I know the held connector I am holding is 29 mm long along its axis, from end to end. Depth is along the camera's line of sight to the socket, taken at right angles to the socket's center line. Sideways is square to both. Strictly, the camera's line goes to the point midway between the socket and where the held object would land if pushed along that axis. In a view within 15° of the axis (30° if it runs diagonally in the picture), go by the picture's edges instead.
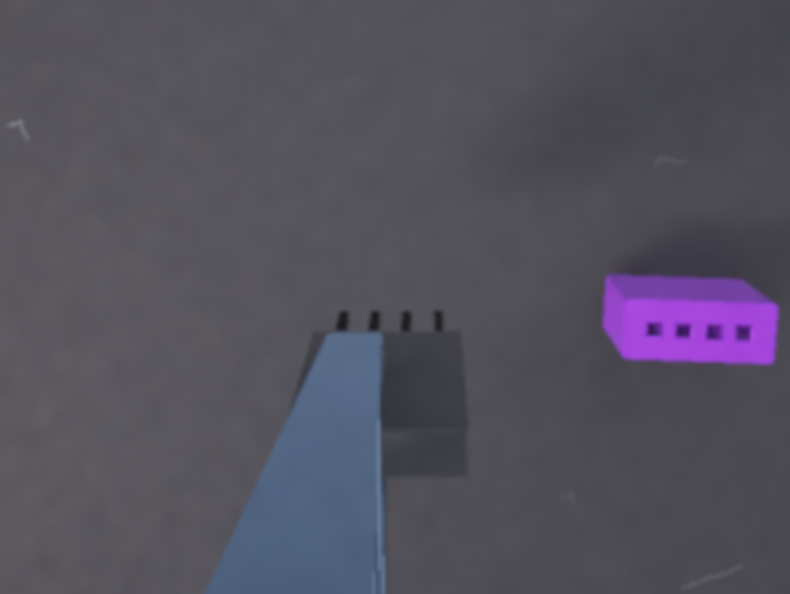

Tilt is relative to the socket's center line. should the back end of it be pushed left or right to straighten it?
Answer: right
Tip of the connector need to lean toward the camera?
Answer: No
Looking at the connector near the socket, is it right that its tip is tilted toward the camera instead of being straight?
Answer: Yes
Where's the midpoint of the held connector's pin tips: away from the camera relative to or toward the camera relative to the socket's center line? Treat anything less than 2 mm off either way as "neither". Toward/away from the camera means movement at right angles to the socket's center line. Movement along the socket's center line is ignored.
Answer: toward
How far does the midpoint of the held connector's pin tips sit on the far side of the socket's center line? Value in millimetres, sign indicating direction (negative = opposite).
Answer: -18.4
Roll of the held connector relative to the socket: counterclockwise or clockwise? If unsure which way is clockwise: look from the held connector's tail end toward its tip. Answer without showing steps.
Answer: counterclockwise
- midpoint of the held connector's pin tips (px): (391, 315)
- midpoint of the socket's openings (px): (699, 331)
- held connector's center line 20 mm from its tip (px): (382, 401)
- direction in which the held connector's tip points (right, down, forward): [0.04, -0.23, 0.97]
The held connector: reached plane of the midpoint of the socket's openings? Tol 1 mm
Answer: no
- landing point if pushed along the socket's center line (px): (393, 299)
